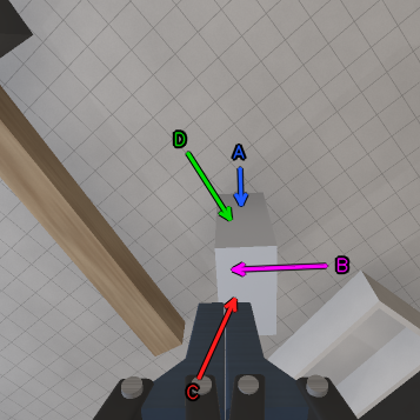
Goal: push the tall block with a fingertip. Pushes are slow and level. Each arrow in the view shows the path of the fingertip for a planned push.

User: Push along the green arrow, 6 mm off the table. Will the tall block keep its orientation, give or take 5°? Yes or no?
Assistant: Yes
